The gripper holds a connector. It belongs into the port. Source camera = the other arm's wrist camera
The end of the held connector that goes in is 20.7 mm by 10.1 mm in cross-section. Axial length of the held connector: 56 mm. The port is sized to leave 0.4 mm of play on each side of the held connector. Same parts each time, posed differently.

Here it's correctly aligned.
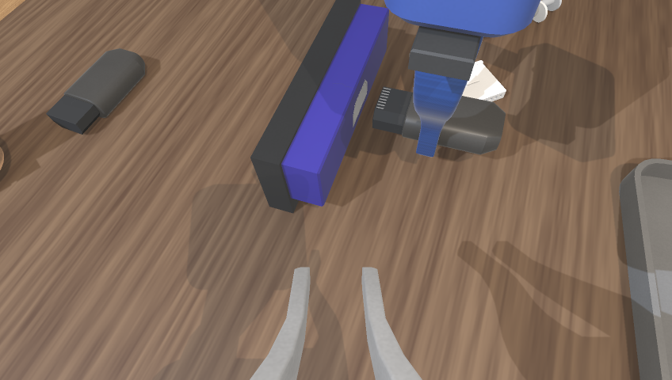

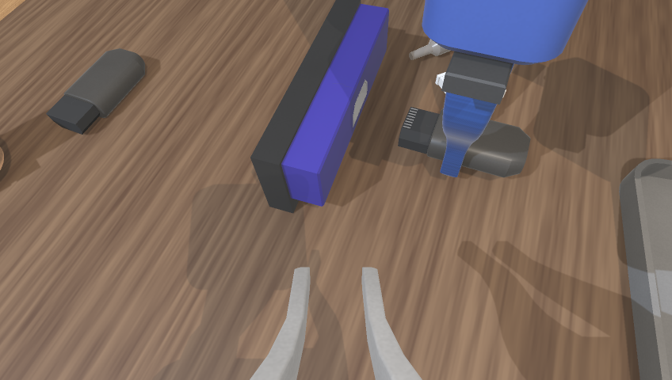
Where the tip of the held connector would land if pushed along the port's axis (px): (360, 114)
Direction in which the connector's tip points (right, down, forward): [-0.92, -0.30, 0.25]
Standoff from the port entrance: 22.9 mm

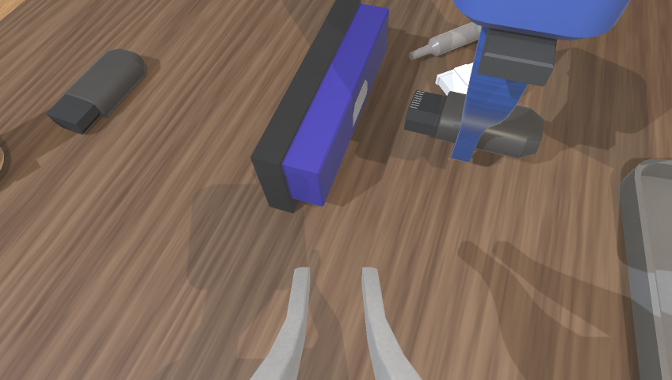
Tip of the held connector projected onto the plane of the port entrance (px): (360, 96)
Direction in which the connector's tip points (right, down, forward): [-0.93, -0.27, 0.24]
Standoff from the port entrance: 24.4 mm

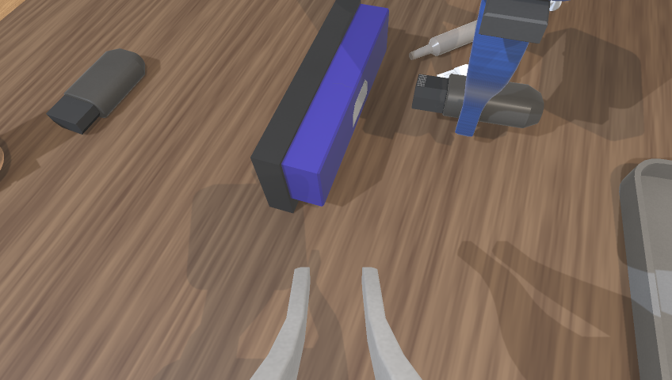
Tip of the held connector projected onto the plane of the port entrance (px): (368, 79)
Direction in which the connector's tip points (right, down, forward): [-0.97, -0.19, 0.17]
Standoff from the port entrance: 23.6 mm

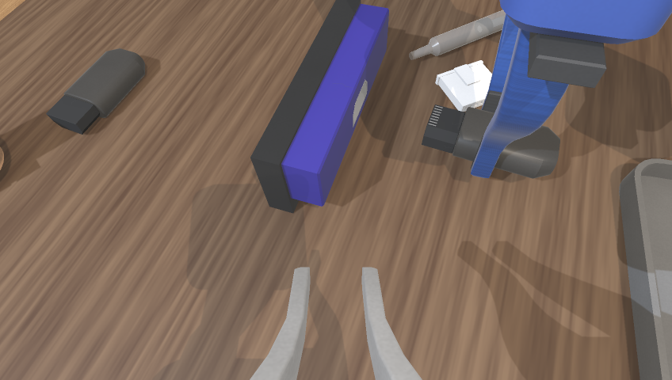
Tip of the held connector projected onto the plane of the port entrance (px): (360, 107)
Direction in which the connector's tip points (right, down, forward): [-0.92, -0.31, 0.23]
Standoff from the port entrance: 34.0 mm

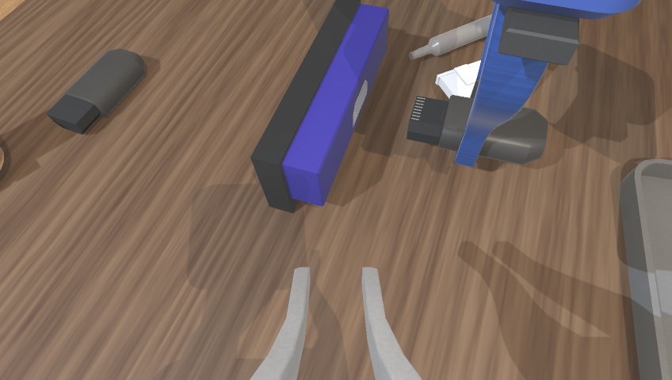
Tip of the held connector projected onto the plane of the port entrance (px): (358, 103)
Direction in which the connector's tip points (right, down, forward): [-0.95, -0.23, 0.23]
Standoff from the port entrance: 26.0 mm
